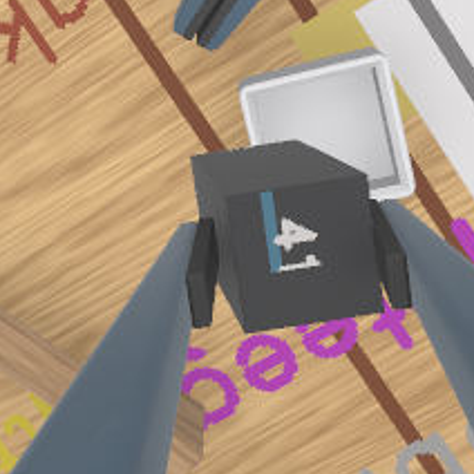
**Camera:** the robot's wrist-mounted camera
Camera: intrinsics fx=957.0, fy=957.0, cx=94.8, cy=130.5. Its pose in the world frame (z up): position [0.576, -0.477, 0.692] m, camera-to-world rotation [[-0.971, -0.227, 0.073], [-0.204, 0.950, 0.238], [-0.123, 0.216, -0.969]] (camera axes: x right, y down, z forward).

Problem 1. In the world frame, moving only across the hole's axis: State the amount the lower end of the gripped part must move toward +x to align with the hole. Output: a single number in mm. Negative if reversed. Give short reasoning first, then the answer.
Move to the right ≈ 17.1 mm, along [-0.98, -0.21, 0.00]
Move toward the bottom of the picture ≈ -0.7 mm, along [-0.21, 0.98, 0.00]
x: 17.1 × -0.98 + -0.7 × -0.21 = -16.6 mm
So: -16.6
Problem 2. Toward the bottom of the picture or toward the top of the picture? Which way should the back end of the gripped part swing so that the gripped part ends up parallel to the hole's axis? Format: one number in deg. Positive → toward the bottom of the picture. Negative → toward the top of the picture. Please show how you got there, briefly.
Tip at (250, 199)
30 mm back along its center line: (288, 237)
If it were straight, that would be at (258, 262)
The difference has a component of 25.0 px toward the top of the picture
At about 7.0 px/mm, that's 25.0 / 7.0 = 3.6 mm
Its back end leans asin(3.6 / 30) = 7° that way, so its tip points toward the bottom of the picture
So: +7
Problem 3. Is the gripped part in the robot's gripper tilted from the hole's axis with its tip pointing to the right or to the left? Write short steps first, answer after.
Tip at (250, 199)
30 mm back along its center line: (288, 237)
If it were straight, that would be at (258, 262)
The difference has a component of 30.0 px to the right
At about 7.49 px/mm, that's 30.0 / 7.49 = 4.0 mm
Its back end leans asin(4.0 / 30) = 8° that way, so its tip points to the left
So: left
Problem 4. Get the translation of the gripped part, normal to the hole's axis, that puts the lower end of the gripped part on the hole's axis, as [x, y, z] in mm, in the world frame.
[-16.6, -4.2, 0.0]
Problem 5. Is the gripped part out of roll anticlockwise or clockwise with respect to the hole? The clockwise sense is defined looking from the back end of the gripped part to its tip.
clockwise
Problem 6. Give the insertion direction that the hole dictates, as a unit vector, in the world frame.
[0.00, 0.00, -1.00]
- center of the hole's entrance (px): (327, 141)
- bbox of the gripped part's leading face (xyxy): [189, 139, 310, 259]
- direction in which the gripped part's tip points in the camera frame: [-0.01, -0.10, 0.99]
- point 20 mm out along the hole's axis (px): (339, 166)
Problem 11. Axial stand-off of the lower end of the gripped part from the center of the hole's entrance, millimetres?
Hard to tell when looking along the axis: probably 39 to 60 mm. A look from the side would help.
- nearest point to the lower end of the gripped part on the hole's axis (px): (355, 199)
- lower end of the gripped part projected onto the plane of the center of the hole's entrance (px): (243, 142)
